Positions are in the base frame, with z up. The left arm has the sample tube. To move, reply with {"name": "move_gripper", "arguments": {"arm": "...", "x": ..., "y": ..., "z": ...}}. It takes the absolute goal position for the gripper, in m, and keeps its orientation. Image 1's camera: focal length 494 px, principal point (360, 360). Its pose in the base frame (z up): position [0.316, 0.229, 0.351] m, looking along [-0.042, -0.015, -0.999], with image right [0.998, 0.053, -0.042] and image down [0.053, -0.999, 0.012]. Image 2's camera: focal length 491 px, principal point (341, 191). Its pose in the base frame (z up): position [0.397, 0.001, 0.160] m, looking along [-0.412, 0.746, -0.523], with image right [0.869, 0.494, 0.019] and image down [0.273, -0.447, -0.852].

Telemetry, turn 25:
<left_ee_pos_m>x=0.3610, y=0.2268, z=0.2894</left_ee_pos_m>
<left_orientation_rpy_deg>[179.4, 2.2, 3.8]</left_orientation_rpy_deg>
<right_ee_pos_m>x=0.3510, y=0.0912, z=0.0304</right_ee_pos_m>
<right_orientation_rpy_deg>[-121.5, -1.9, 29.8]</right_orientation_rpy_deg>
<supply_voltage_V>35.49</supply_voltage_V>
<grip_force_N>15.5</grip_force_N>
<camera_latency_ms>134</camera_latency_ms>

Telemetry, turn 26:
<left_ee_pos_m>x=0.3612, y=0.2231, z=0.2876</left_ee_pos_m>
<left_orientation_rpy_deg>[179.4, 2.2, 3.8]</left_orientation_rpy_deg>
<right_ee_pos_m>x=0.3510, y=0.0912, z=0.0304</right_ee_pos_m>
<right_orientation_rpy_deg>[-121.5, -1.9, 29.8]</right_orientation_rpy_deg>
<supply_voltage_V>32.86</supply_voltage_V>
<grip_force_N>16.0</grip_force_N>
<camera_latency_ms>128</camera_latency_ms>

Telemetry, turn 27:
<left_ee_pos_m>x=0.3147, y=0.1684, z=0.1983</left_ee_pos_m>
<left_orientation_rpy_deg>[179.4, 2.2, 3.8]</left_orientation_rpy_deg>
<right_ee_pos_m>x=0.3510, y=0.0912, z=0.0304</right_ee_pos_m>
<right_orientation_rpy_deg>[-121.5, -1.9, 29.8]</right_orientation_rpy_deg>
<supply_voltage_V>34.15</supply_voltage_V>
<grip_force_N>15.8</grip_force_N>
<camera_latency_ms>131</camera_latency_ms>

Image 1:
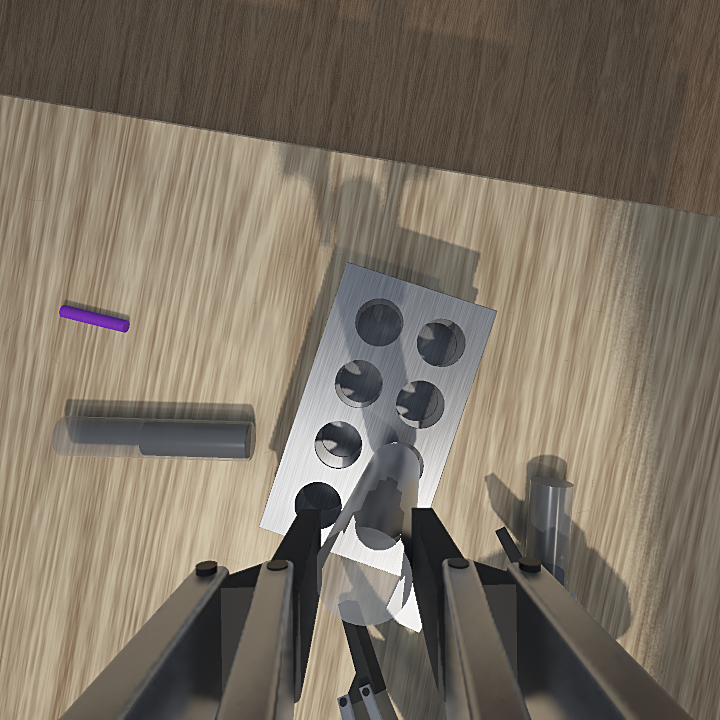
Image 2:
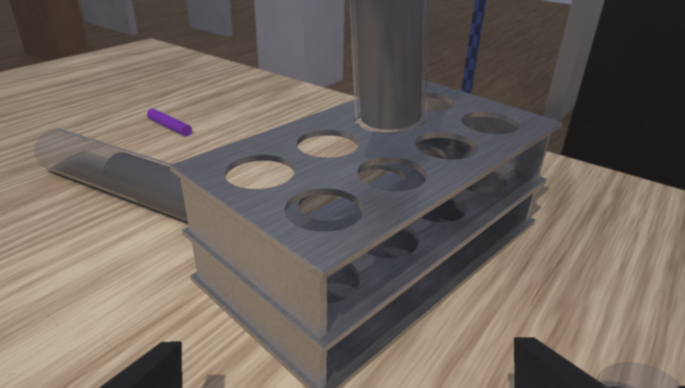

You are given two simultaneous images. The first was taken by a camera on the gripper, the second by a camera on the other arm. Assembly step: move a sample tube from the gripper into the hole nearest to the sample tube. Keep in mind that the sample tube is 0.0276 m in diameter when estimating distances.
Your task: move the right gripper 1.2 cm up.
{"name": "move_gripper", "arguments": {"arm": "right", "x": 0.3510, "y": 0.0912, "z": 0.0424}}
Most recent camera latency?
131 ms
